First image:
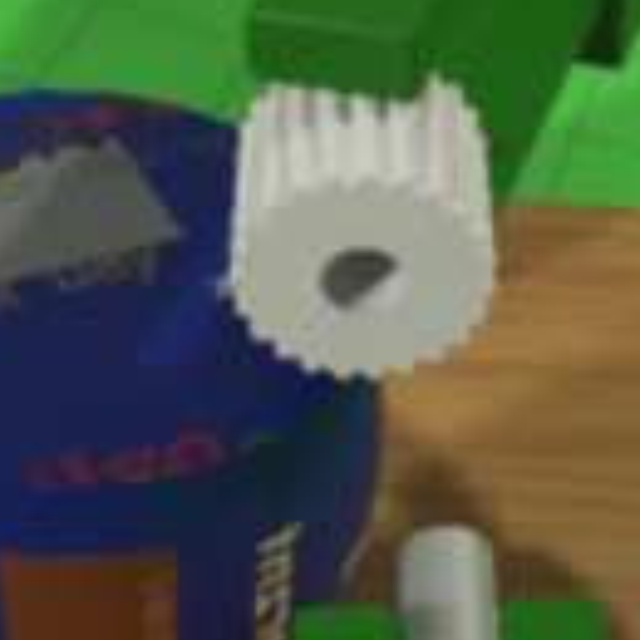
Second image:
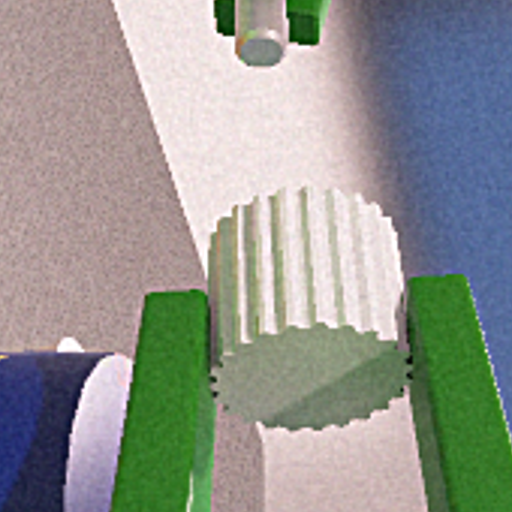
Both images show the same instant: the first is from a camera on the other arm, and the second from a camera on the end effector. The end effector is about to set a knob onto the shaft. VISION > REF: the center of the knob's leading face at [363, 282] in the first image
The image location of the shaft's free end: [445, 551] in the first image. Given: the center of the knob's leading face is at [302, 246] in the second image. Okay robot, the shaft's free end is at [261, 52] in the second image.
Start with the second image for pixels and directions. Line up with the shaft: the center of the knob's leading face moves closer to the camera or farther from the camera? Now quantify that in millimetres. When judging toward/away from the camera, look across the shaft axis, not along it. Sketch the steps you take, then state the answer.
The second image: leading end at [302, 246], shaft at [261, 52]
The first image: leading end at [363, 282], shaft at [445, 551]
Let g be the gap along the axis, d the offset away from the second image's camera, and s the offset to the right in the second image
s ≈ 5.1 mm
In the second image it looks 28.3 mm out along the axis: 0.68 g + 0.74 d - 0.02 s = 28.3
In the first image it looks -7.3 mm across the axis (right is positive): -1.0 d - 0.02 s = -7.3
Solving: g = 33.9 mm, d = 7.2 mm
So: closer, 7.2 mm

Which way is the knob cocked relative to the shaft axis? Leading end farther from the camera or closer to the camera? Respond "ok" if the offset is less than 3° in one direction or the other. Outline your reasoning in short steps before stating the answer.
If it were straight, the knob would be seen about 52° from end-on
It's seen about 53° from end-on
Its back end leans 53 - 52 = 1° farther from the camera, so its leading end points closer to the camera
So: ok

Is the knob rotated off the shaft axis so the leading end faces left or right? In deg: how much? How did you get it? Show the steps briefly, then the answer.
Leading end at [302, 246]
20 mm back along its center line: [311, 364]
If it were straight, that would be at [308, 364]
The difference has a component of 2.7 px right
At about 7.43 px/mm, that's 2.7 / 7.43 = 0.4 mm
Its back end leans asin(0.4 / 20) = 1° that way, so its leading end points left
So: left, 1°

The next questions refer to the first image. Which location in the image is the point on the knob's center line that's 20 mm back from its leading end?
[362, 167]

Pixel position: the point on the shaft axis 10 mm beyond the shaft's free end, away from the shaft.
[441, 475]

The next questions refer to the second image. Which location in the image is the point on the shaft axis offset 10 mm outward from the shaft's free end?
[262, 96]

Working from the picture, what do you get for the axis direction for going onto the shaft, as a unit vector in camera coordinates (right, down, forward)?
[-0.08, -0.75, 0.66]

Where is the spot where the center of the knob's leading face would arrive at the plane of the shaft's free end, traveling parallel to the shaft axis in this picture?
[294, 83]

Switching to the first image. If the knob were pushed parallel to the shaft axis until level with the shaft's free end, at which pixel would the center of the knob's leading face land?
[363, 518]
